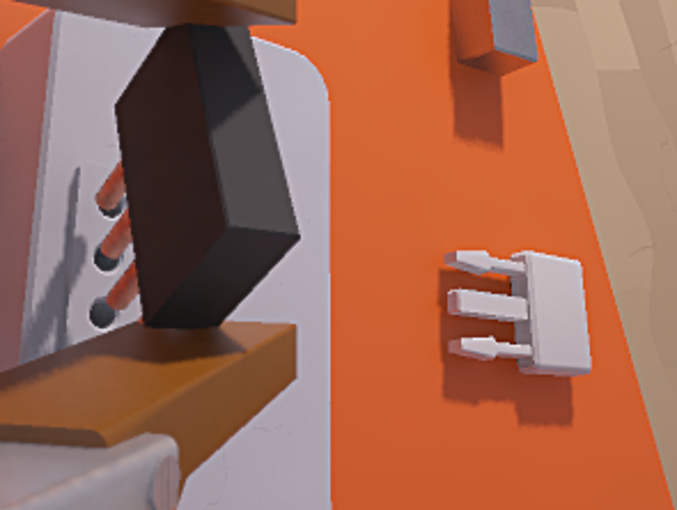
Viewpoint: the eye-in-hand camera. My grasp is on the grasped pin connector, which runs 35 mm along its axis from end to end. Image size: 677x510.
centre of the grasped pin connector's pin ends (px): (114, 273)
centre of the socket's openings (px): (106, 285)
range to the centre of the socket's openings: 15.0 cm
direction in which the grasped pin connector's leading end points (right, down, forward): [-0.58, 0.60, 0.54]
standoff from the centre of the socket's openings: 8 mm
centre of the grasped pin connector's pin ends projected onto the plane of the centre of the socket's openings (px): (86, 284)
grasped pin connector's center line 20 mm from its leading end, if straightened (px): (196, 243)
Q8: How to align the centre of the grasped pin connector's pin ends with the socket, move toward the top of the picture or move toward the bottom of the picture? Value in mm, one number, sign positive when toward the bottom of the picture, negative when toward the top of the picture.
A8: 1
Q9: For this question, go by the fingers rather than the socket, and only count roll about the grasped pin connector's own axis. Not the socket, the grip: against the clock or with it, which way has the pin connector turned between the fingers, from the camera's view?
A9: with
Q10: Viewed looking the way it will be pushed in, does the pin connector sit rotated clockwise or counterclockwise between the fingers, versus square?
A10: clockwise
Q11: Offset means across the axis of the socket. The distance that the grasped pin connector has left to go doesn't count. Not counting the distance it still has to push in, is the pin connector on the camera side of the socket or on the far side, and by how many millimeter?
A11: On the camera side, 3 mm.
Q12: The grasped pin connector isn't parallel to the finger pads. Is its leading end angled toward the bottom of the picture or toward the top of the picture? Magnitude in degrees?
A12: 37° down
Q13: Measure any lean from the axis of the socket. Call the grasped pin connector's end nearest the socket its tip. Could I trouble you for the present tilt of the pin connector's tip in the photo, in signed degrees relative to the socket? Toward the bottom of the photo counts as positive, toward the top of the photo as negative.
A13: +21°
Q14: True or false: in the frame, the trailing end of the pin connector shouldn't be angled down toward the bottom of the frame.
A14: False
